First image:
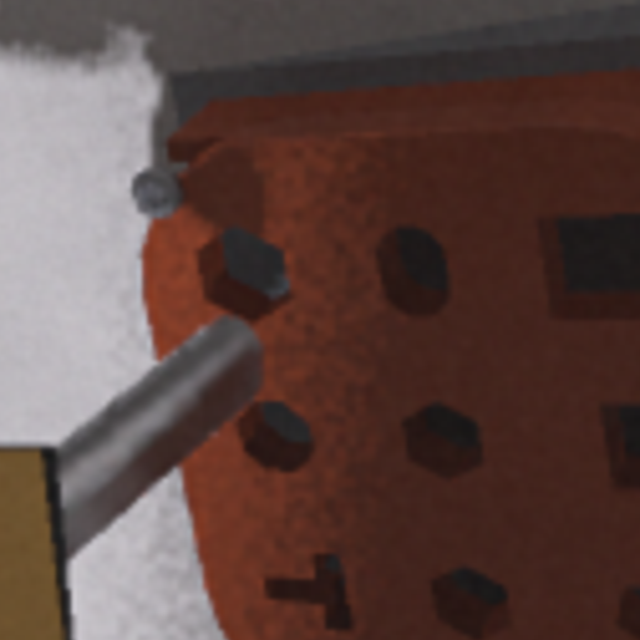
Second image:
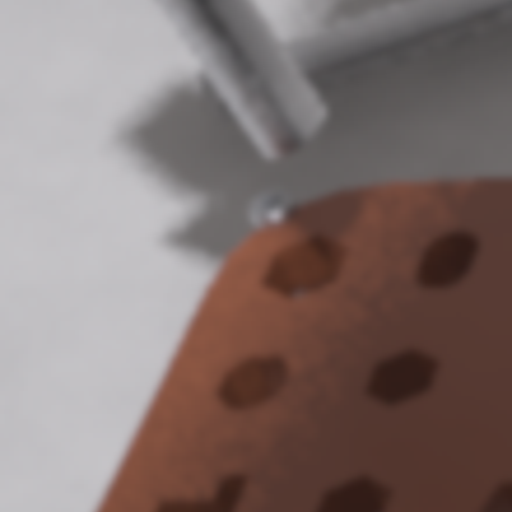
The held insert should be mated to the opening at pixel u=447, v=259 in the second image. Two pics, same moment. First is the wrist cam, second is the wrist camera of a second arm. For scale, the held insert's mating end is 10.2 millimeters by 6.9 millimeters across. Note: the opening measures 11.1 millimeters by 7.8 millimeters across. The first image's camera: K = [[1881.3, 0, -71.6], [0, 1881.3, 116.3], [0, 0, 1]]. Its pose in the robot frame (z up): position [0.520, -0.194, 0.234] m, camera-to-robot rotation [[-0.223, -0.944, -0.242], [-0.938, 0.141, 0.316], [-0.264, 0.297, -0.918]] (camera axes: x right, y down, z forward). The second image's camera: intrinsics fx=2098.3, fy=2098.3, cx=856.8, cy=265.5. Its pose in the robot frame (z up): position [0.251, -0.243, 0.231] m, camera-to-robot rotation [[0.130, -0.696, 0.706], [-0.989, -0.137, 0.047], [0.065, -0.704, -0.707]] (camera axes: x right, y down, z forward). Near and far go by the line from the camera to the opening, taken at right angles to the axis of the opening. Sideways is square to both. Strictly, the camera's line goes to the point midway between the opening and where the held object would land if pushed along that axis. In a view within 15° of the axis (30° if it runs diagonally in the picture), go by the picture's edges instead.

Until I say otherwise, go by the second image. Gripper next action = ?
Tilt the held insert's rear end 8 deg right and 5 deg closer to the camera, pivoting on its tip. Twist it 14 deg counterclockwise, as seen from its rear end. Move the held insert 11 mm right and 7 mm closer to the camera. Then slide it straight in.
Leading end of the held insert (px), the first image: [233, 359]
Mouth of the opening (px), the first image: [413, 272]
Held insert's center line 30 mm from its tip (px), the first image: [71, 494]
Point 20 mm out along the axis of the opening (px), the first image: [359, 347]
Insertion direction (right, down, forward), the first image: [0.49, -0.32, 0.81]
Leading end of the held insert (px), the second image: [295, 130]
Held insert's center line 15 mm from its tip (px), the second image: [232, 39]
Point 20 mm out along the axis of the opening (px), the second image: [397, 145]
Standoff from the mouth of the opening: 23 mm
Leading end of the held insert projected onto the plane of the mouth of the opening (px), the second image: [358, 263]
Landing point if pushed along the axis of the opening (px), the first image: [304, 273]
